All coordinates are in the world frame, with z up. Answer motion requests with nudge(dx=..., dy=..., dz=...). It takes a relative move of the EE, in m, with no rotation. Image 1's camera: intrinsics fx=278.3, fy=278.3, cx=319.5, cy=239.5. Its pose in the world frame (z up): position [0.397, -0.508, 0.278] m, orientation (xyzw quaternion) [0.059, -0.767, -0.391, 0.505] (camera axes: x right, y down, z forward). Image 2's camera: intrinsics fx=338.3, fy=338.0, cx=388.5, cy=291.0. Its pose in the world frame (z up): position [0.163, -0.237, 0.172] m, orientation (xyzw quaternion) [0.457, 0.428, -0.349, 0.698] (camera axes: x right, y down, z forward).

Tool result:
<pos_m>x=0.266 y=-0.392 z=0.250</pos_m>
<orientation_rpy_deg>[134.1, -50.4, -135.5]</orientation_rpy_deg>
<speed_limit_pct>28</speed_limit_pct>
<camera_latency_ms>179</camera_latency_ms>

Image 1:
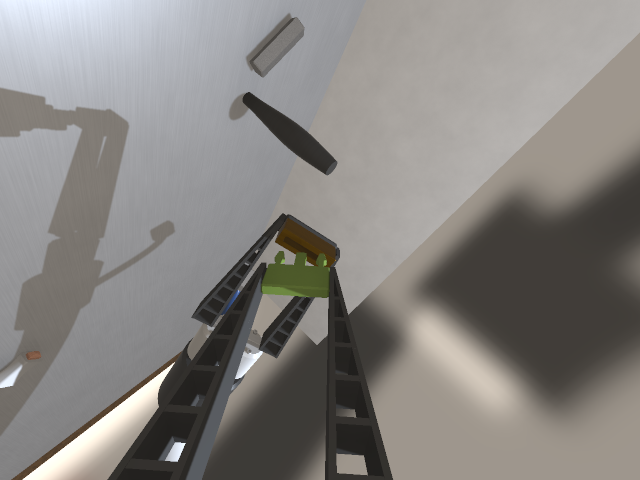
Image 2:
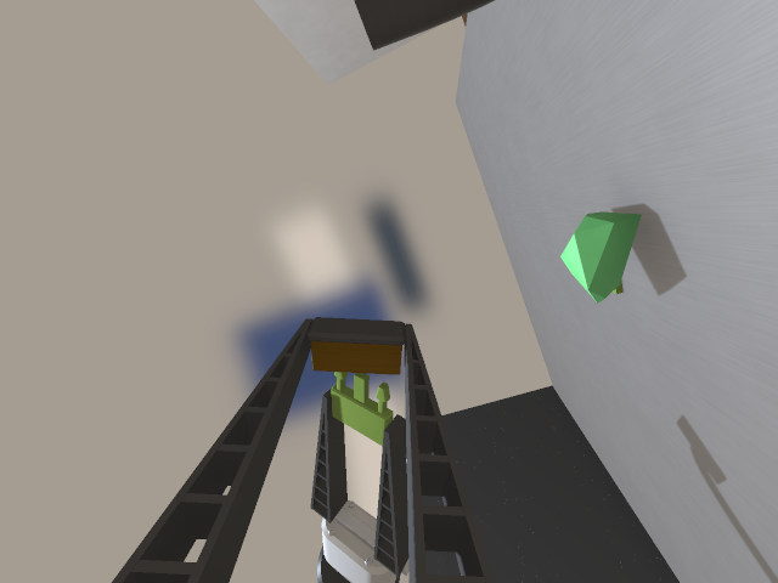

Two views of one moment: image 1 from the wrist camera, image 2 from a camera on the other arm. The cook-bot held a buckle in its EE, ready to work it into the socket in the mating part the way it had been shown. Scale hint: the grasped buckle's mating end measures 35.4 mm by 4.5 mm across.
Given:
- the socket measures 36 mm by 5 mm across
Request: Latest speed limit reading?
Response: 28%
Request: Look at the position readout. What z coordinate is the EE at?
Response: 0.250 m
